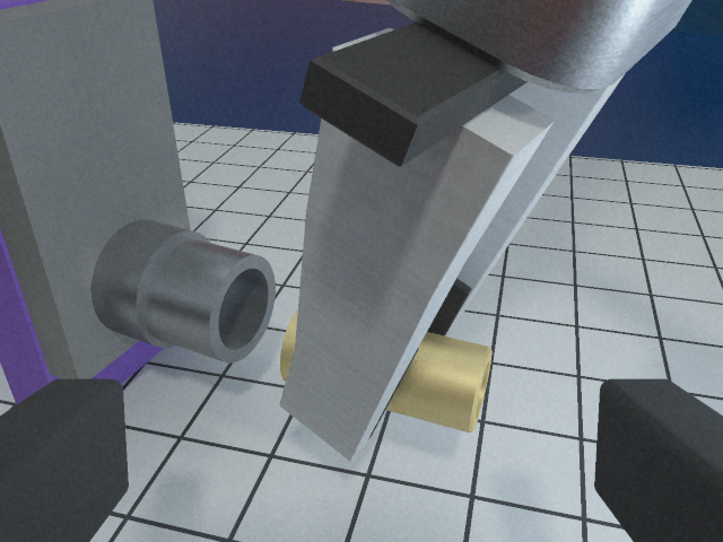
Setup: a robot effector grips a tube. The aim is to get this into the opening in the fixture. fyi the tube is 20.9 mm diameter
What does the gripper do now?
Swing the tube's tail end 3° toward the bottom of the picture and 5° toward the viewer, pivoting on its tip. Shift the tube 4.4 mm toward the top of the picture. Then slide it straight in.
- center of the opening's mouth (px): (244, 309)
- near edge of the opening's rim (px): (222, 301)
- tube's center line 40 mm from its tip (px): (448, 381)
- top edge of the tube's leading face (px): (308, 304)
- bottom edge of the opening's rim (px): (231, 349)
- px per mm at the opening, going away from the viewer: 1.9
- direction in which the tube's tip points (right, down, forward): [-0.94, -0.20, 0.29]
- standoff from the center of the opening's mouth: 18.7 mm
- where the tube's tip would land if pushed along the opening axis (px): (238, 324)
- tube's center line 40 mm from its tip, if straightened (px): (443, 389)
